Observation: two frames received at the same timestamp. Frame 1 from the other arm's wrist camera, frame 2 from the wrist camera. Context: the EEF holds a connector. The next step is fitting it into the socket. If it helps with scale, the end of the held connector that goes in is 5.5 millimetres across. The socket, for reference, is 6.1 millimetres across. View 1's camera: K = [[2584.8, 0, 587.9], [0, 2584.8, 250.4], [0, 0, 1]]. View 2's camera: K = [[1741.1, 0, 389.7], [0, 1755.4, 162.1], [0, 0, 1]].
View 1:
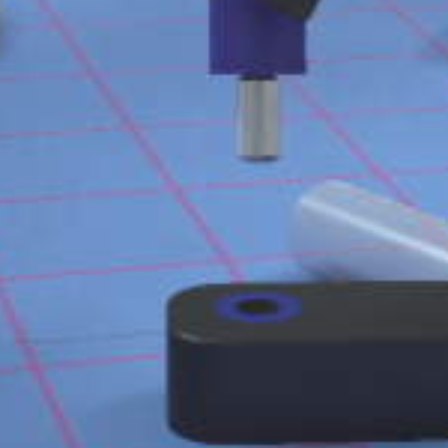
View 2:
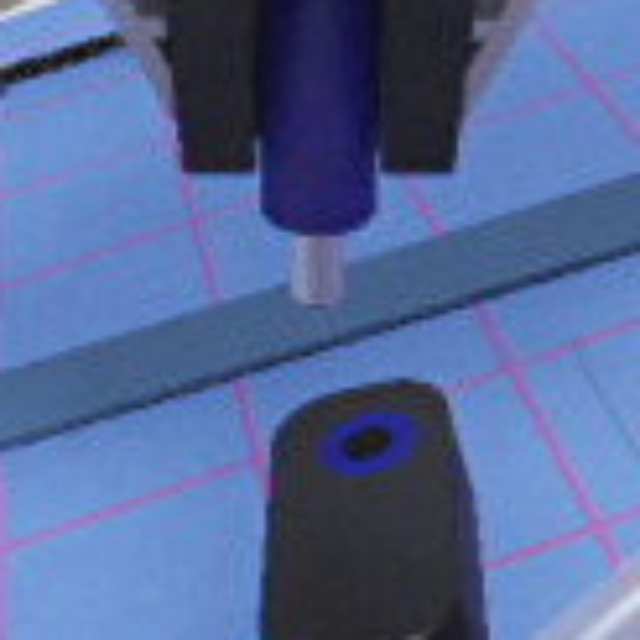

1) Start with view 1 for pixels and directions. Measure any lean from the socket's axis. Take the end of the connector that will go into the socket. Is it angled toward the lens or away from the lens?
Toward the lens
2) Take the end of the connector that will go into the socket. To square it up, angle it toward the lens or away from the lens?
Away from the lens
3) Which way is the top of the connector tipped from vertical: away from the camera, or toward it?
away
